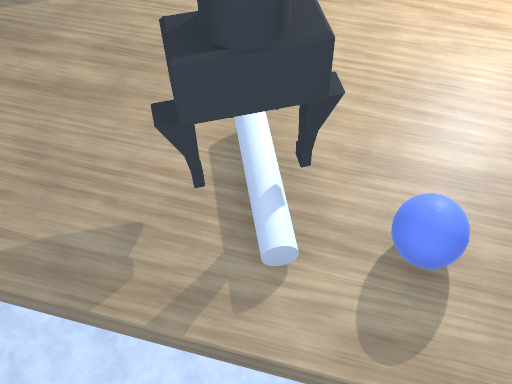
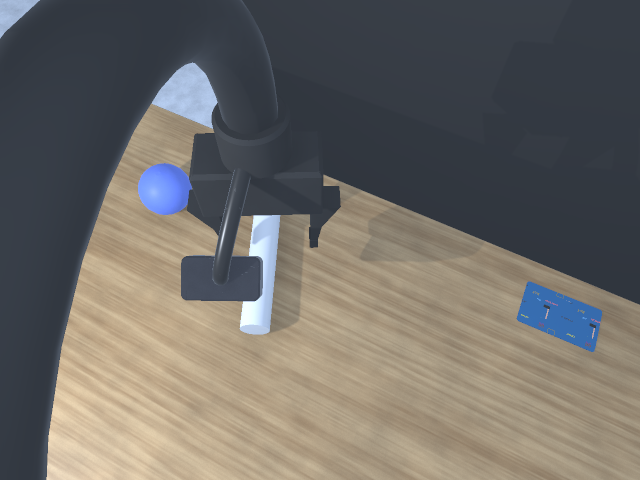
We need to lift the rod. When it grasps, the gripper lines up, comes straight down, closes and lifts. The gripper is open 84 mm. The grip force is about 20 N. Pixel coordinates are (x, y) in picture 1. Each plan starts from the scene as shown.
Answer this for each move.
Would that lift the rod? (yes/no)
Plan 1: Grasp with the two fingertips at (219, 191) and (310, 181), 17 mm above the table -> yes
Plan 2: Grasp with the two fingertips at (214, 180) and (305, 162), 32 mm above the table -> no
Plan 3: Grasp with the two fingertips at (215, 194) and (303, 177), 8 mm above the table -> yes
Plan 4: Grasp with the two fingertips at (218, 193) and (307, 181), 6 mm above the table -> yes
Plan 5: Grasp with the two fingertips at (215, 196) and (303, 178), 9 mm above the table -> yes
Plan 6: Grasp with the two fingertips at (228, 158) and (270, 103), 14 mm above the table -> no
